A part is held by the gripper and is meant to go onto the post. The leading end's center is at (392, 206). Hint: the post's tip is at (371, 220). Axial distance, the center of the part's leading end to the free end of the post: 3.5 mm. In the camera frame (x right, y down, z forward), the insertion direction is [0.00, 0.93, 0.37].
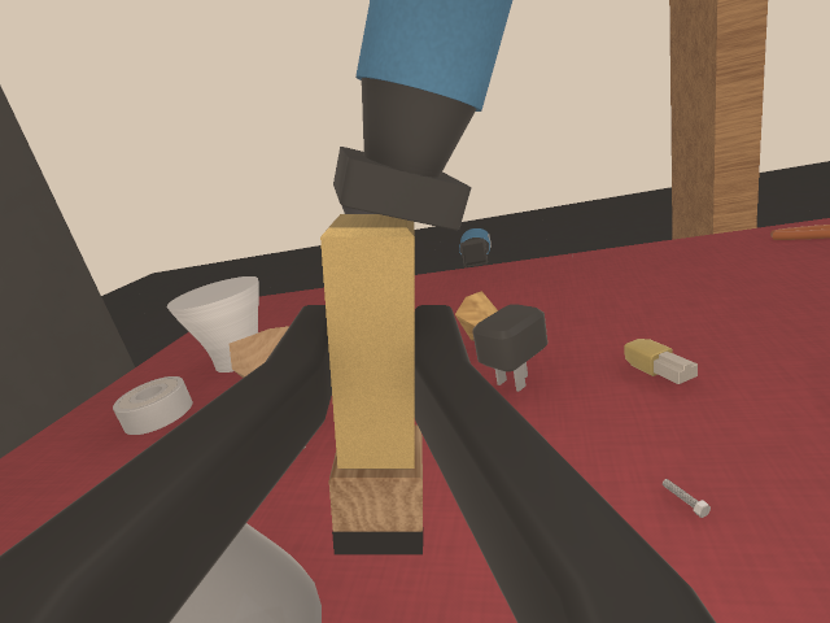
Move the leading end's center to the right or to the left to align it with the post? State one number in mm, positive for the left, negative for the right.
+5
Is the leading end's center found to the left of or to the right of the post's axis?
Right
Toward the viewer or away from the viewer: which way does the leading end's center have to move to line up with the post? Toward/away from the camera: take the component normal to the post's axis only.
Away
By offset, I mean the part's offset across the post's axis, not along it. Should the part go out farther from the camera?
Yes
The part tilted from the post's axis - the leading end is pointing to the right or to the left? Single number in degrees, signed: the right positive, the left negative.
-14
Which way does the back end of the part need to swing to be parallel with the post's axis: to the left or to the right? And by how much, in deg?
14° left
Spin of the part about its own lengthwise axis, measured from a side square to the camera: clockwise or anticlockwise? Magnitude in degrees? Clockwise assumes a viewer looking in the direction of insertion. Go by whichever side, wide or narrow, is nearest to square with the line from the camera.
12° anticlockwise
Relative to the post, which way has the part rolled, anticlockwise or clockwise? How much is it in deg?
13° anticlockwise
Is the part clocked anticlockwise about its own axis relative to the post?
Yes
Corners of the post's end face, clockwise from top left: (340, 214), (408, 214), (407, 227), (328, 227)
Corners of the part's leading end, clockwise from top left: (332, 184), (431, 206), (461, 231), (340, 206)
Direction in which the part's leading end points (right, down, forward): [-0.25, 0.90, 0.35]
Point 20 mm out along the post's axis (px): (367, 123)
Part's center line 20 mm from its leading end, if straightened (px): (390, 104)
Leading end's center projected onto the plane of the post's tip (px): (392, 223)
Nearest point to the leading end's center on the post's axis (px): (370, 204)
